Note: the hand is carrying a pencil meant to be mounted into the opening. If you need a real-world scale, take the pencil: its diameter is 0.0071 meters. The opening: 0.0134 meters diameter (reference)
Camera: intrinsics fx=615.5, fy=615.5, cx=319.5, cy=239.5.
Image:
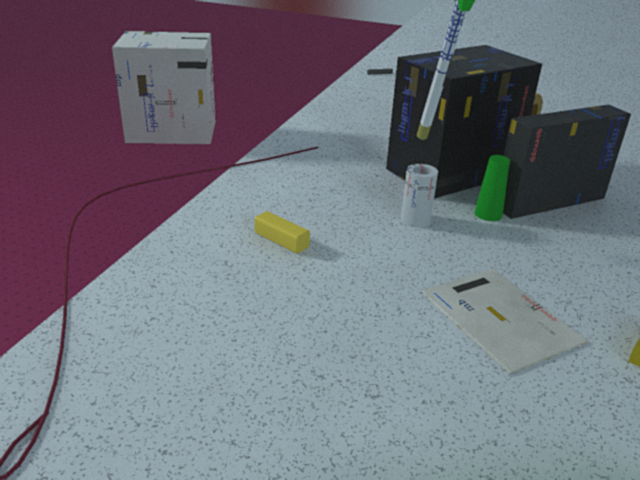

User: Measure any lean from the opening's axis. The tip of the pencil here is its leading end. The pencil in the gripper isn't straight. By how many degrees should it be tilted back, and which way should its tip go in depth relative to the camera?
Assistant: 18°, tip toward the camera

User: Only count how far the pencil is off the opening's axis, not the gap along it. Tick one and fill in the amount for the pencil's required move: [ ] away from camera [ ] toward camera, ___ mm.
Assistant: Away from camera, 10.1 mm

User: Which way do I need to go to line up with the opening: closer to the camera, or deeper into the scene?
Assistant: Deeper into the scene.

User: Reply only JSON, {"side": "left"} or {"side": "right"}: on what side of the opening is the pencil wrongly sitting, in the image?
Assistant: {"side": "left"}

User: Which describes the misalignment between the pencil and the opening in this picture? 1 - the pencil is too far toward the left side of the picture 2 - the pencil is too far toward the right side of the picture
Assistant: 1

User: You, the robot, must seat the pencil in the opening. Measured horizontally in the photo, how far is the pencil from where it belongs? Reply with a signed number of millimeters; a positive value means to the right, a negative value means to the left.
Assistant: -3.4 mm

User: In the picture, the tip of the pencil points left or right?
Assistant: left

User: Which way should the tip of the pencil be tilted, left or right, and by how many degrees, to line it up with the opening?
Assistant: Right, 7 degrees

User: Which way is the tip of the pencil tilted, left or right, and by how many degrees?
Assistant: Left, 7 degrees
